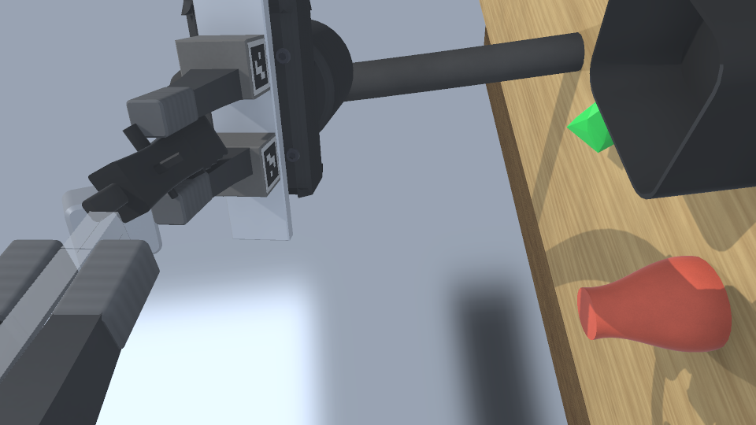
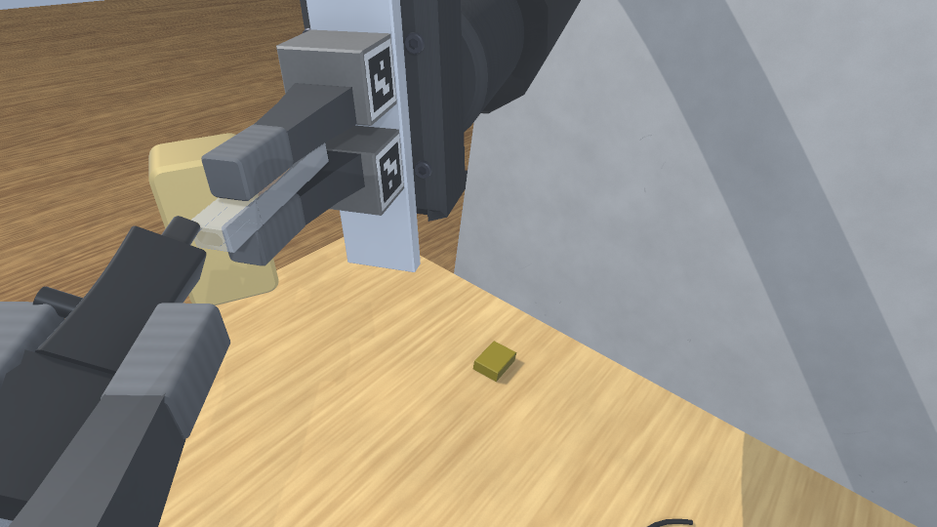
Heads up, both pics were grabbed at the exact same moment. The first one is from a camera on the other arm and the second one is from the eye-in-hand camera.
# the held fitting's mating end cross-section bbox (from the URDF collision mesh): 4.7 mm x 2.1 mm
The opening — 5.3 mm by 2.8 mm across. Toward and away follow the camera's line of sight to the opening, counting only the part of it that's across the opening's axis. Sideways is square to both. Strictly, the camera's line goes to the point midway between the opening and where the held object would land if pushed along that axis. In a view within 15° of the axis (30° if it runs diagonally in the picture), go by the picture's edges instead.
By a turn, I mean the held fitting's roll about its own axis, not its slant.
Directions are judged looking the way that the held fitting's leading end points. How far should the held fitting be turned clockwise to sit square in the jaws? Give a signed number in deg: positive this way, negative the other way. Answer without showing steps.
-26
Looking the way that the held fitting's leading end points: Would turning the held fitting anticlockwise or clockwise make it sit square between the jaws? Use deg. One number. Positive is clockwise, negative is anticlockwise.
-26
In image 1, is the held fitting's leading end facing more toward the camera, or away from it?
toward
